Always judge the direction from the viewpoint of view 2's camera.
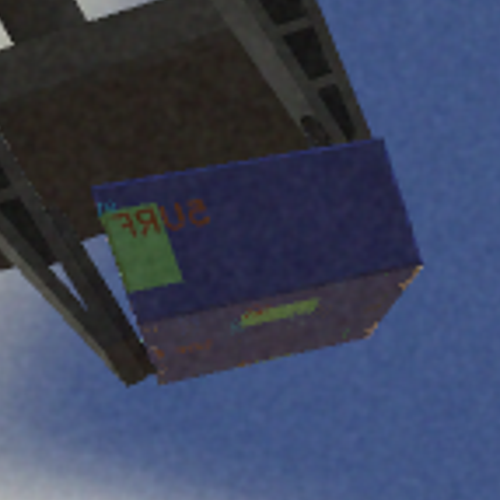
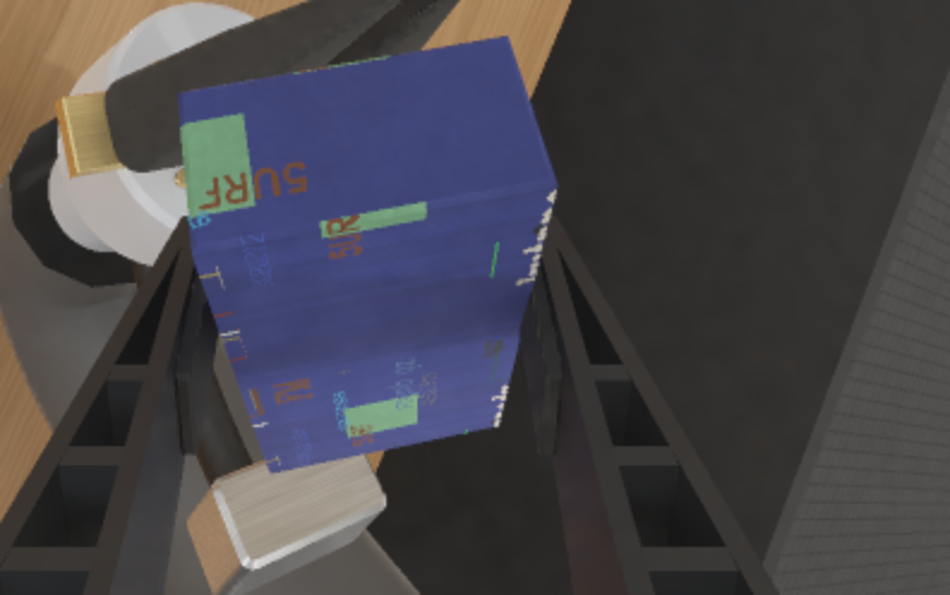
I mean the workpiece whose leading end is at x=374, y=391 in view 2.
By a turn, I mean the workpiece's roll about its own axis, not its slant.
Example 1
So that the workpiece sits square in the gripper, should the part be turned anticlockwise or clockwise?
Clockwise

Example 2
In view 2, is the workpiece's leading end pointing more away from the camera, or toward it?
Away
